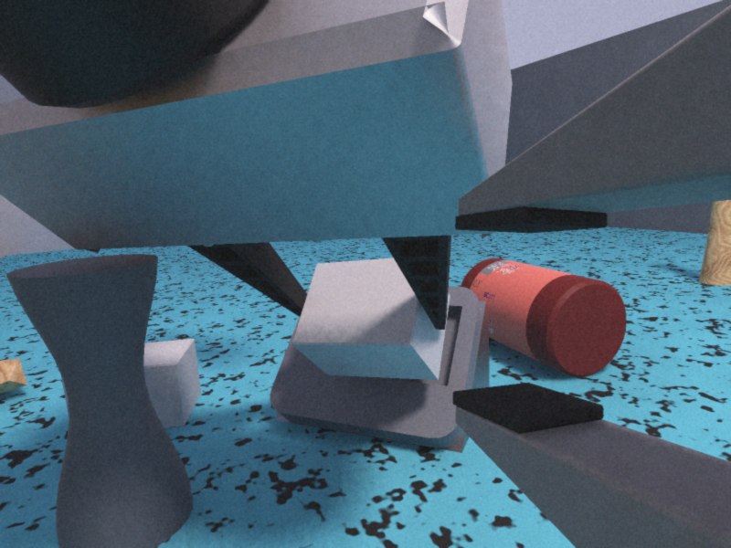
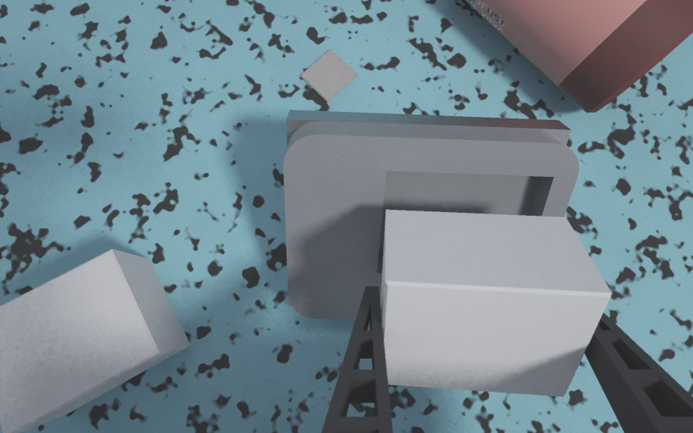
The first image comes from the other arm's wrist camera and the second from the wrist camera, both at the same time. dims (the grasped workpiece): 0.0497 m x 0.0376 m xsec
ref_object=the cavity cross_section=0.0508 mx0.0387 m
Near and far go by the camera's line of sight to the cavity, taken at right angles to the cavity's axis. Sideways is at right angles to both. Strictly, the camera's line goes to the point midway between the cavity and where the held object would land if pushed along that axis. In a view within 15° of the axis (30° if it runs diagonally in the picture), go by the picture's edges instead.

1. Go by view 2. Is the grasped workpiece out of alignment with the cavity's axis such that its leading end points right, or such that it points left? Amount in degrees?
6° right
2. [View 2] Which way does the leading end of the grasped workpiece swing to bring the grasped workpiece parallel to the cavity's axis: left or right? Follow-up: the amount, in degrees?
6° left
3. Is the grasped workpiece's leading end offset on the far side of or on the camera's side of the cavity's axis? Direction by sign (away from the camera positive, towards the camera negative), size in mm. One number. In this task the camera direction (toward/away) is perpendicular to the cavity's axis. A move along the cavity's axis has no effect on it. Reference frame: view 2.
4.5
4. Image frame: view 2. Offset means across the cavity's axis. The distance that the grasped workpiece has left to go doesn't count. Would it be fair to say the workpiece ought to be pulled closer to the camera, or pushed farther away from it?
pulled
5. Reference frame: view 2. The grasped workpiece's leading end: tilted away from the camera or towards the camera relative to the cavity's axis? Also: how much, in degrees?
0°
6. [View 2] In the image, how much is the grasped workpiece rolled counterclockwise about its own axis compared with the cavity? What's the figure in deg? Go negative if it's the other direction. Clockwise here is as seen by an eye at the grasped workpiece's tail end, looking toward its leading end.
2
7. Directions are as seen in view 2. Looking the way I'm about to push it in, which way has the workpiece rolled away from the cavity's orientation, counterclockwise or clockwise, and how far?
Counterclockwise, 2°.
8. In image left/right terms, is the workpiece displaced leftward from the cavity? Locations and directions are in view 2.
Yes
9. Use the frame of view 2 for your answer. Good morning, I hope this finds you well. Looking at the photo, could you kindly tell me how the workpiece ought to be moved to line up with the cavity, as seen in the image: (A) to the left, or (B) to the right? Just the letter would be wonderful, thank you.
B
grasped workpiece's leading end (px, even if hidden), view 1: [389, 336]
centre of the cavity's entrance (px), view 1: [400, 339]
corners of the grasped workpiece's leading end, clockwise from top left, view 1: [349, 301], [448, 298], [437, 379], [330, 374]
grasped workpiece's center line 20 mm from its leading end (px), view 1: [370, 313]
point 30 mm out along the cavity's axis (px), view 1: [380, 303]
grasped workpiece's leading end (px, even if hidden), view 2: [464, 263]
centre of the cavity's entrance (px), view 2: [459, 228]
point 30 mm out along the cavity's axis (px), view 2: [485, 289]
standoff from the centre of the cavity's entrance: 12.0 mm
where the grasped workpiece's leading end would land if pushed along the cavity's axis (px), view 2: [455, 241]
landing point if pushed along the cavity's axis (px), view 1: [396, 349]
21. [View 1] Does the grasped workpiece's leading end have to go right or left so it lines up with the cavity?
right
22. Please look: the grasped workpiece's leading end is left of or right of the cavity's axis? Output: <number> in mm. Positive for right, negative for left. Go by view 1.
-3.6
